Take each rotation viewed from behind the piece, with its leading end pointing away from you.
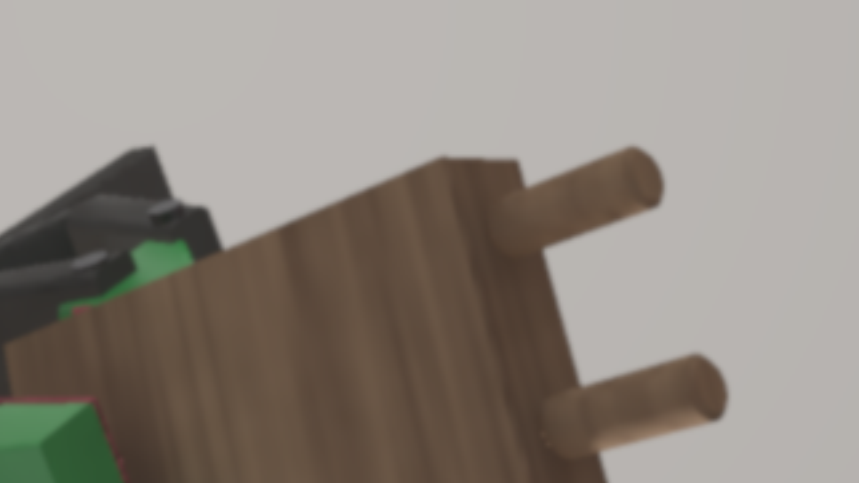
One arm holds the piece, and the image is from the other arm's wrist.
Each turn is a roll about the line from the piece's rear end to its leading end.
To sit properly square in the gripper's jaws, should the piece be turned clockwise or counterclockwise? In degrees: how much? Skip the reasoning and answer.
clockwise, 26 degrees

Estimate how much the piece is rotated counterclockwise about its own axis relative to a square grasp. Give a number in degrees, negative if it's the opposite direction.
26

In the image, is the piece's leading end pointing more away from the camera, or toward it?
toward
